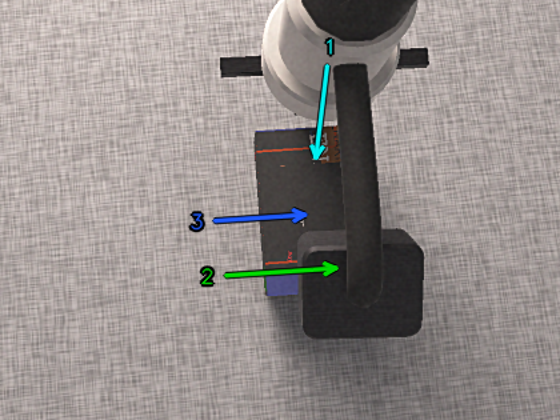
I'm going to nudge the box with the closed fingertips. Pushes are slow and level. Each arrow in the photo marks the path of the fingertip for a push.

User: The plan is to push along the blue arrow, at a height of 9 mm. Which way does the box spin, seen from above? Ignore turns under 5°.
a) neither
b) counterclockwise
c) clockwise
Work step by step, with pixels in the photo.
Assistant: The push goes from [215, 220] to [304, 214].
In the photo, it goes mostly right.
The center of mass is at [313, 211].
The push's line passes through the center of mass.
Pushing right, through the center of mass, slides it with almost no turn.
Answer: a
